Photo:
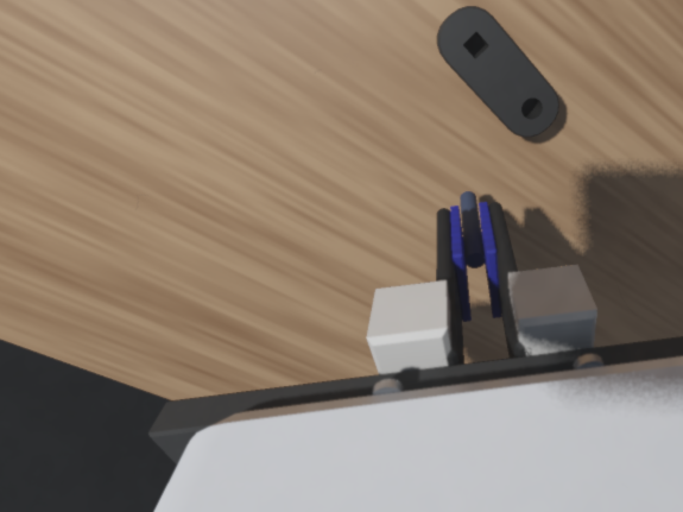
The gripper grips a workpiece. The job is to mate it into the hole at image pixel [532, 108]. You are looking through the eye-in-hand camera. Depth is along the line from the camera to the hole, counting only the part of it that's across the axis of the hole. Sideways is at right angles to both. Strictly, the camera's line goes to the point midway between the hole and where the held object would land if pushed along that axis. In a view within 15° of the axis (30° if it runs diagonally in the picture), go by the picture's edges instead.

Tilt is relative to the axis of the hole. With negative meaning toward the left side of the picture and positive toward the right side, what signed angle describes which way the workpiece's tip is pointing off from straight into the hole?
+7°
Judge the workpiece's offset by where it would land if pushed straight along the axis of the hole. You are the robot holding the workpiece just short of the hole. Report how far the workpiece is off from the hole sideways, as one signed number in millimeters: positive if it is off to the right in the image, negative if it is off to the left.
-34.1 mm
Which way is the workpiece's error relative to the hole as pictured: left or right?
Left
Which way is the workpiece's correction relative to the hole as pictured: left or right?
Right
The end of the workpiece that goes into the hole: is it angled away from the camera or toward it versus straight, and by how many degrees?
Toward the camera, 8°
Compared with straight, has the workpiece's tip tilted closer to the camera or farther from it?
Closer to the camera.
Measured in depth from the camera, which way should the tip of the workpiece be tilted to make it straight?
Away from the camera
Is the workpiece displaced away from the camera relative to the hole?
Yes
